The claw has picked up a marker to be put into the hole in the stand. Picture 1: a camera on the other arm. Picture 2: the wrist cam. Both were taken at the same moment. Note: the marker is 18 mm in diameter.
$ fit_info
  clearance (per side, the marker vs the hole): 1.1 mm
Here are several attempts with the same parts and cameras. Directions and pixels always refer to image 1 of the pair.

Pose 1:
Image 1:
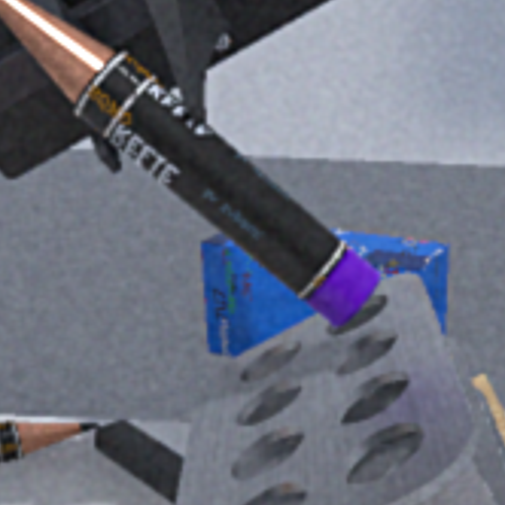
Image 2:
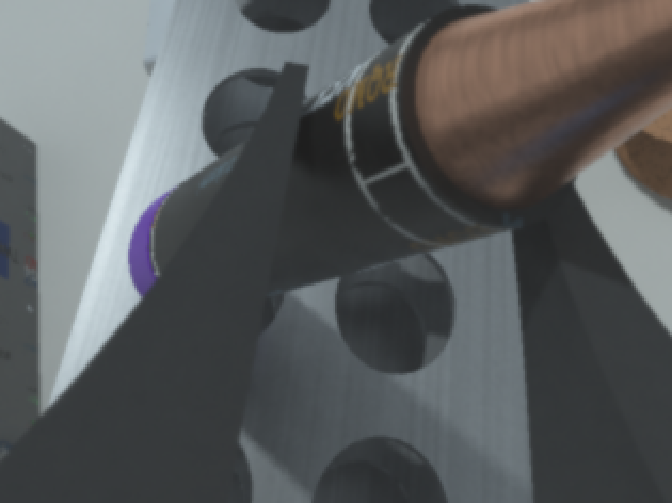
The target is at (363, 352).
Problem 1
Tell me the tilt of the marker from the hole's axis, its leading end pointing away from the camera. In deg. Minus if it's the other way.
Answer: -9
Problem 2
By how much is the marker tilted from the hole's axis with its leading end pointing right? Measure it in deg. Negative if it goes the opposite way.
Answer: +19
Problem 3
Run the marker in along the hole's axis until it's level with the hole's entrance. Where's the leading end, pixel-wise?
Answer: (383, 341)
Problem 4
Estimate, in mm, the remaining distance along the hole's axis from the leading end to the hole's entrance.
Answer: 12 mm

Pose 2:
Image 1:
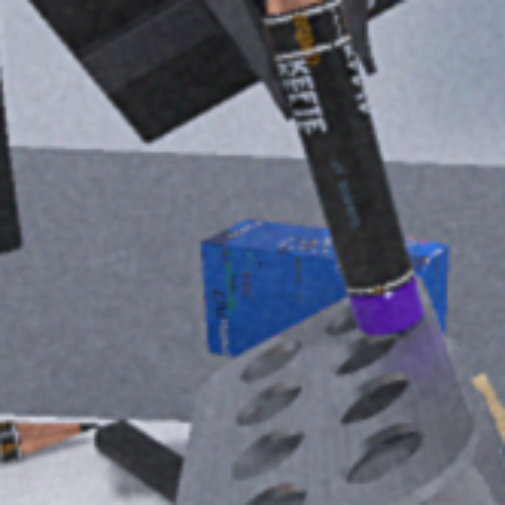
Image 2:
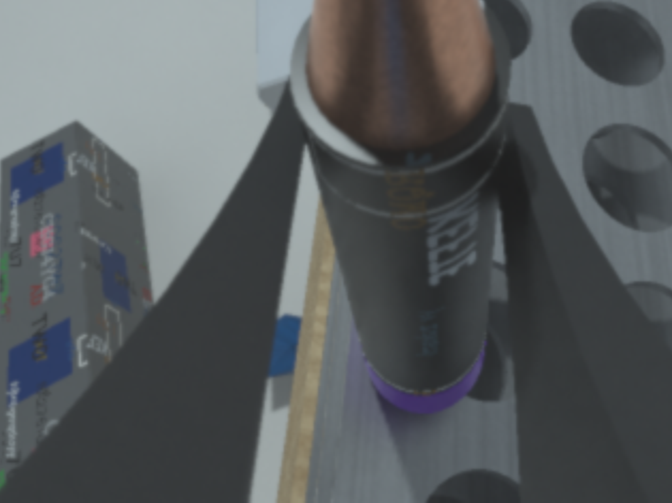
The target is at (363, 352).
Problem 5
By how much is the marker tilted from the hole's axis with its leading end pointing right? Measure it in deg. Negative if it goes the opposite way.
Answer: -13
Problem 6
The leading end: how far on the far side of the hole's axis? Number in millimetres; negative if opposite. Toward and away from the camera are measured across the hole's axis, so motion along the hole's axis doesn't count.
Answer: +3
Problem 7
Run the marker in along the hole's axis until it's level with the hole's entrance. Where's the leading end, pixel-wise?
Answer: (395, 328)
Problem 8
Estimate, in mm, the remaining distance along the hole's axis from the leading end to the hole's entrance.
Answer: 2 mm

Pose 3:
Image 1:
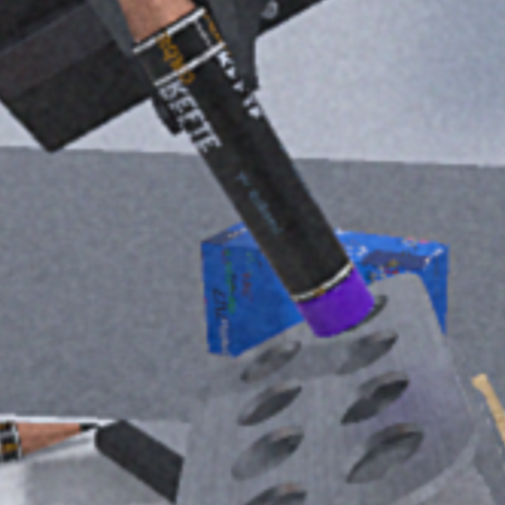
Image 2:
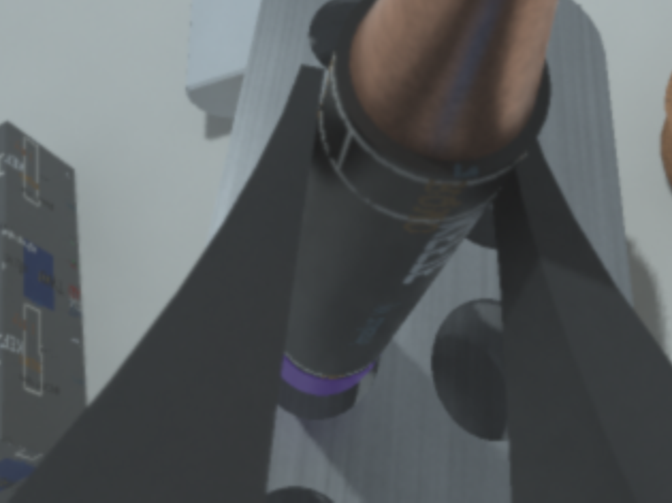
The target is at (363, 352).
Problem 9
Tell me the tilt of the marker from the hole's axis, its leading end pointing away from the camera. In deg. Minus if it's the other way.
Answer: 0
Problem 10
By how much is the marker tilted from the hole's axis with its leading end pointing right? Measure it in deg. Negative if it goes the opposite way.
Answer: 0
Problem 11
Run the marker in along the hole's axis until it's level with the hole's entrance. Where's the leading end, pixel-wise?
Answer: (365, 351)
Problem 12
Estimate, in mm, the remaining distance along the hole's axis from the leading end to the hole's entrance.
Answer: 10 mm

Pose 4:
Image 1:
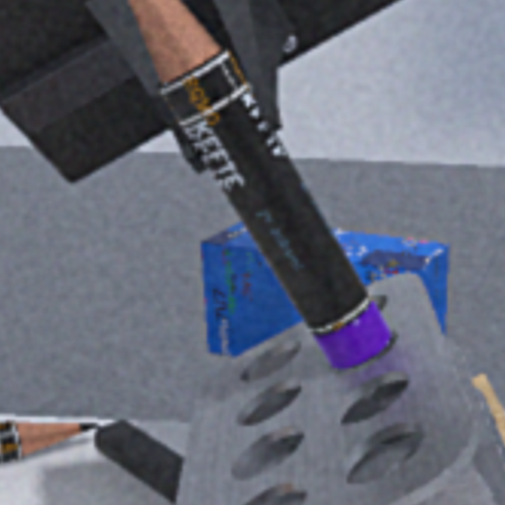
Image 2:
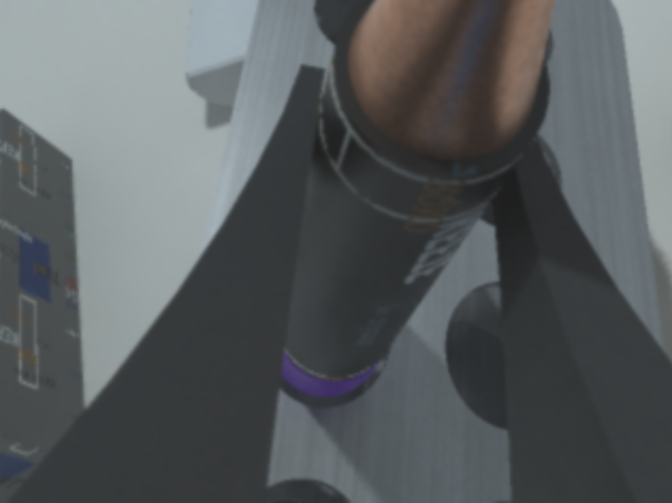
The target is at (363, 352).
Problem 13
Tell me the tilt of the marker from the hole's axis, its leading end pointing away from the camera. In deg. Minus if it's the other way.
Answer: 0
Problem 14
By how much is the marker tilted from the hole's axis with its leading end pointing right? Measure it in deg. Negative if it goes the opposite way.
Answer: 0
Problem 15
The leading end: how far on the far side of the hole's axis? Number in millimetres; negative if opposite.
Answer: 0
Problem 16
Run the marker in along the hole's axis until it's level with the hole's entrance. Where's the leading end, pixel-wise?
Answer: (363, 352)
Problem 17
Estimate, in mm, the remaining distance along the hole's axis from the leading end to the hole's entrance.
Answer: 0 mm

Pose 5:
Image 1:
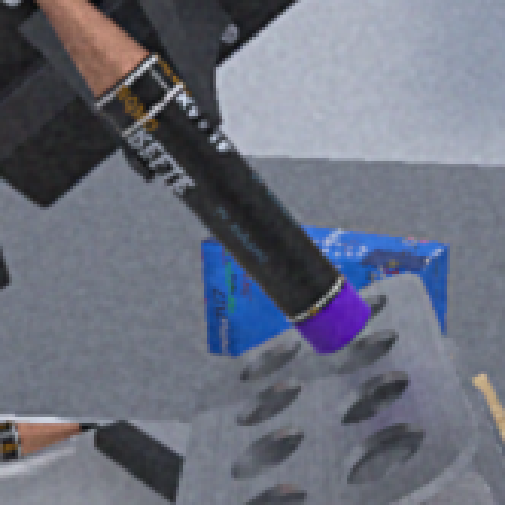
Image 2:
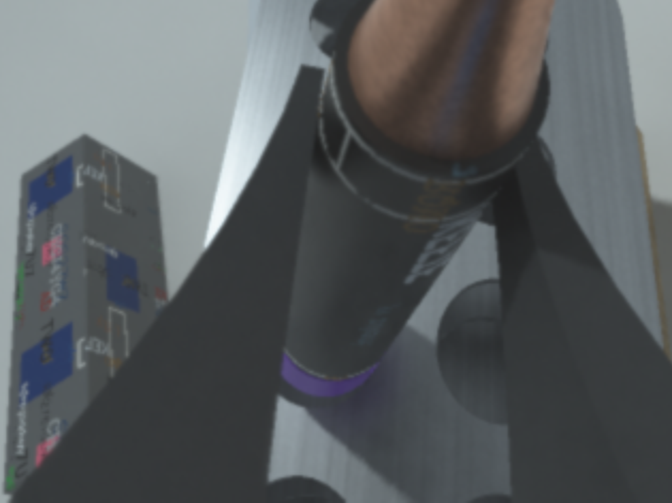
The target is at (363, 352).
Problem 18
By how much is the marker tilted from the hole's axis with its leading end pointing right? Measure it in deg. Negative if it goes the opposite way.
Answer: +9
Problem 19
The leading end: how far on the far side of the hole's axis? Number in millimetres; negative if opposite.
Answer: +1
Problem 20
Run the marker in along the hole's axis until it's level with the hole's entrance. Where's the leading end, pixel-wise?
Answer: (358, 353)
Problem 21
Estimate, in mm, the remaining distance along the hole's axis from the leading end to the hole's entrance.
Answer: 7 mm
